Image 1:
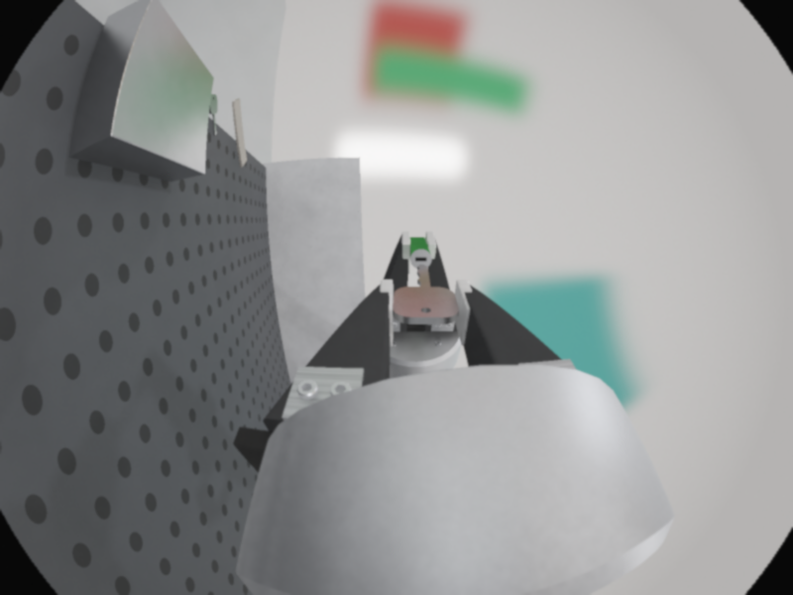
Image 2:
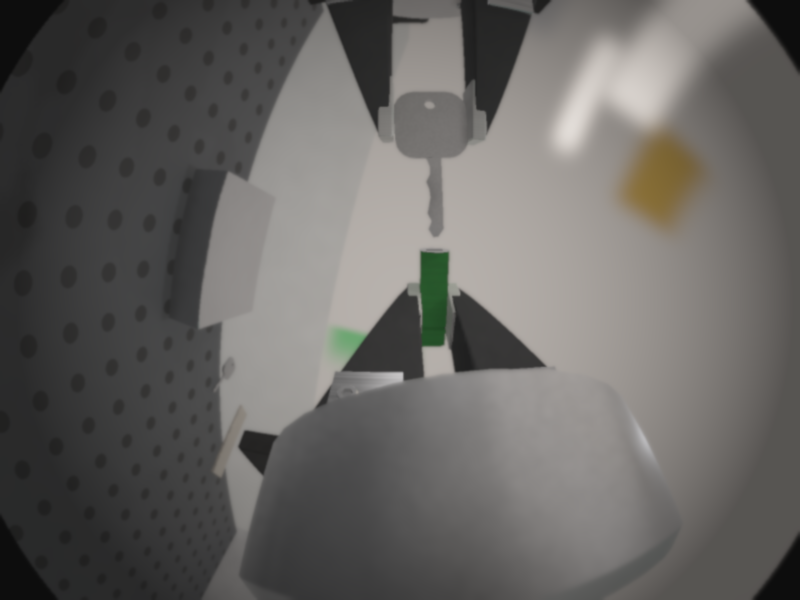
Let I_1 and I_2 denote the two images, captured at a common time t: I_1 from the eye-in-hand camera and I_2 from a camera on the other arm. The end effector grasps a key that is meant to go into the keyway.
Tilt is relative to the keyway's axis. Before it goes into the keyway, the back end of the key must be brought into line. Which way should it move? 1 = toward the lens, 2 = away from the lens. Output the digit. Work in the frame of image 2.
2
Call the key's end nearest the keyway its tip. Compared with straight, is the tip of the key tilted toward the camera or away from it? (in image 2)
The tip is tilted 2° away from the camera.
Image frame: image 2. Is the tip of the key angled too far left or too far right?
Too far right
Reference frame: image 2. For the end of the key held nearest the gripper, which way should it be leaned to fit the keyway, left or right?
right
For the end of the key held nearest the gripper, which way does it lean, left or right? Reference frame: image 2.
left
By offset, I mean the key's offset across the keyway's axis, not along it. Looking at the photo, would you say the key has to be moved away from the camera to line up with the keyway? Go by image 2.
Yes
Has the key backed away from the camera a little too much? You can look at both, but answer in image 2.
No
